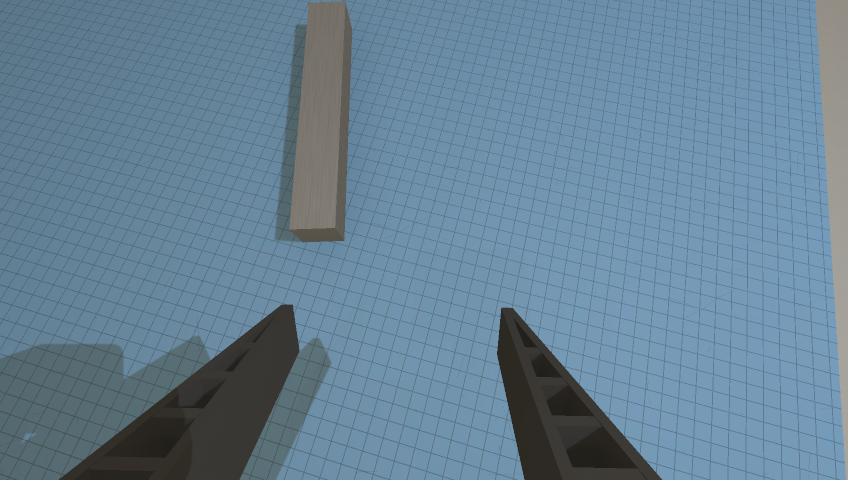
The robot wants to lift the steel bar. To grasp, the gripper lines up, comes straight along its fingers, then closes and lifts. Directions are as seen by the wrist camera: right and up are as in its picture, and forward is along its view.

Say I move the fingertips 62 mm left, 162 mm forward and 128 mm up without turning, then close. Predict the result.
It's held firmly, and lifts cleanly.

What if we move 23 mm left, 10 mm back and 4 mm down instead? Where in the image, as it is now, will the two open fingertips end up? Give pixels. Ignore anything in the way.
(199, 352) and (420, 355)

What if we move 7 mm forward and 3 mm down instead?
(303, 331) and (494, 334)

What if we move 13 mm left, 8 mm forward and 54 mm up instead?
(263, 154) and (452, 155)

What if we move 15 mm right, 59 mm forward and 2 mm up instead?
(371, 293) and (505, 295)

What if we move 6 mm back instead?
(289, 333) and (503, 336)

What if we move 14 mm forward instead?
(310, 318) and (490, 321)

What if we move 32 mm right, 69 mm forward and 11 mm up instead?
(411, 272) and (536, 274)

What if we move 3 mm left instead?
(287, 328) and (490, 331)
